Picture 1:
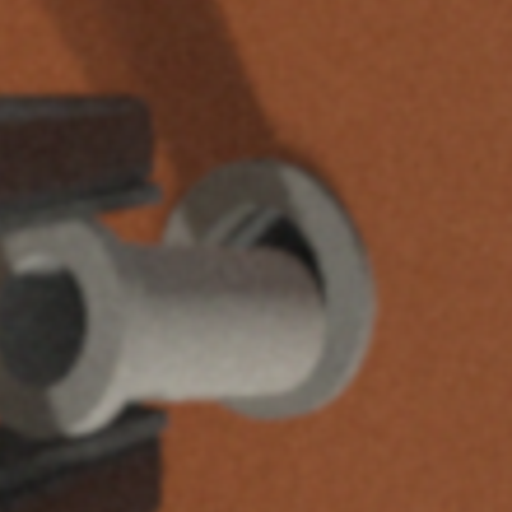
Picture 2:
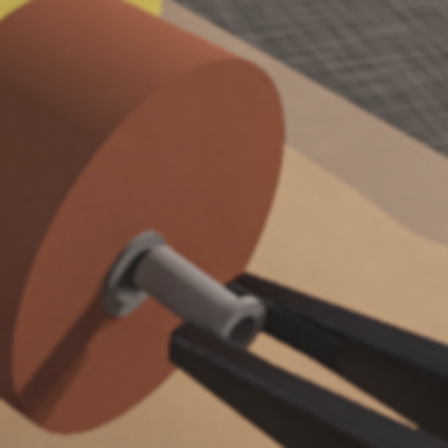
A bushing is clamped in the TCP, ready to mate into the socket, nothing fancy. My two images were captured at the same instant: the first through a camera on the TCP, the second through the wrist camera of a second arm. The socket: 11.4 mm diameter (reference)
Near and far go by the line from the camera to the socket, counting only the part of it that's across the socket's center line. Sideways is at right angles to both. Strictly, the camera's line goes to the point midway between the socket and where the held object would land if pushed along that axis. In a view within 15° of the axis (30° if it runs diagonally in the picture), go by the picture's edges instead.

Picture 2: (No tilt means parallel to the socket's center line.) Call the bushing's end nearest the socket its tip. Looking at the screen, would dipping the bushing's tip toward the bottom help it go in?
Yes
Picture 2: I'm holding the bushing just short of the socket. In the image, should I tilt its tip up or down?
Down
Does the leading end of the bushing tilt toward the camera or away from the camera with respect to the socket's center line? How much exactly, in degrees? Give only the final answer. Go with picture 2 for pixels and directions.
Away, 4°
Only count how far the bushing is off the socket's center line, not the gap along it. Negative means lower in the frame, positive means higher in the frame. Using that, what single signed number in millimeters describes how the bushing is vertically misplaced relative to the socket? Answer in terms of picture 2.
+3 mm
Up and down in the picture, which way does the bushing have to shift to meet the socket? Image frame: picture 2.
Down
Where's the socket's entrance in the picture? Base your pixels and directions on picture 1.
[256, 288]
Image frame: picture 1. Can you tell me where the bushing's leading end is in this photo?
[266, 321]
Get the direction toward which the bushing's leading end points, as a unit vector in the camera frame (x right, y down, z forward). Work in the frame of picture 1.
[0.64, 0.19, 0.75]
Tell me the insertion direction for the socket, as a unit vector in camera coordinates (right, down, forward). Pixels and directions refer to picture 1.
[0.64, 0.08, 0.76]
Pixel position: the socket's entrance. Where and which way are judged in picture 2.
[137, 275]
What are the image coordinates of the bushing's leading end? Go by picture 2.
[153, 267]
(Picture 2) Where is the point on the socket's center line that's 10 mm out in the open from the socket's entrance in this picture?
[178, 301]
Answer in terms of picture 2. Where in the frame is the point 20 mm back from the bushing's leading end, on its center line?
[231, 325]
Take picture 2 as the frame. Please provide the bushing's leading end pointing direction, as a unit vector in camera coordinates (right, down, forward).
[-0.60, -0.44, 0.66]
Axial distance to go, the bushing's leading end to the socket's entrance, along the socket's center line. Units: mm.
2 mm
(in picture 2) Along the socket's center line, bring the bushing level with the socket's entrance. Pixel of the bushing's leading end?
[144, 261]
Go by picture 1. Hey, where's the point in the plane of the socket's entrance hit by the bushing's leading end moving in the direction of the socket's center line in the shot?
[285, 317]
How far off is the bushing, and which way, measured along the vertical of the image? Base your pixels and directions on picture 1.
2 mm toward the bottom
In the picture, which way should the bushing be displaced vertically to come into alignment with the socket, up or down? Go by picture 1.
Up
